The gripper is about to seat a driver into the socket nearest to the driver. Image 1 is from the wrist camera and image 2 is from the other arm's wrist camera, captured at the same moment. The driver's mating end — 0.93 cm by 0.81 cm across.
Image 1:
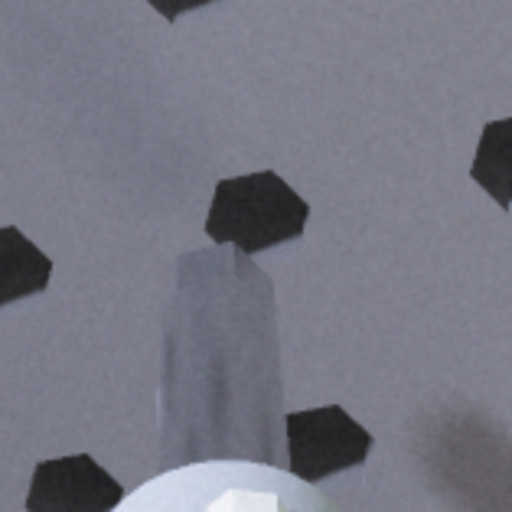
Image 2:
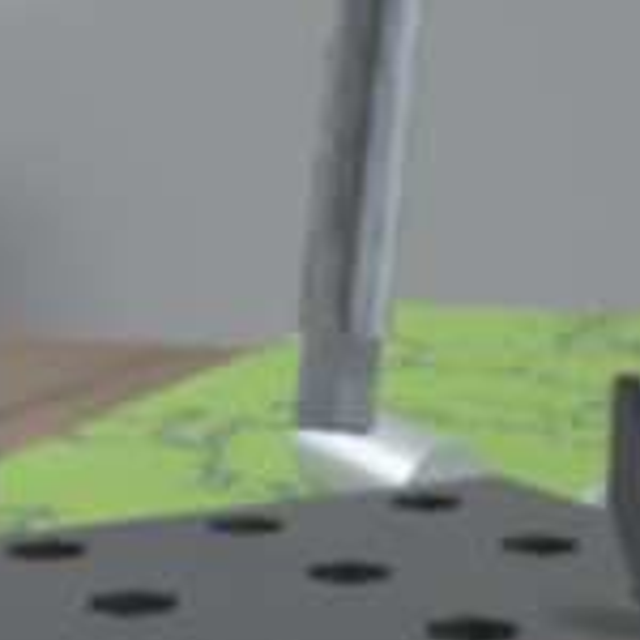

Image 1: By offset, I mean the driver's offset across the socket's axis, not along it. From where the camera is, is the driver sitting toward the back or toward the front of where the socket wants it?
back
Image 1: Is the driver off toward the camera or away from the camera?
away from the camera
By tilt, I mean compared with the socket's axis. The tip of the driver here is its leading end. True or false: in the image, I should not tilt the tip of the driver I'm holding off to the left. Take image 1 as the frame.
True
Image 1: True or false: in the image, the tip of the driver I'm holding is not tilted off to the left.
False
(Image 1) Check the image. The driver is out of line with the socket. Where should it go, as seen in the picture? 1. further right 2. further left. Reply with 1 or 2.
1
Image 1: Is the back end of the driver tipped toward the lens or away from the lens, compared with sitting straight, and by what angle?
Toward the lens, 7°
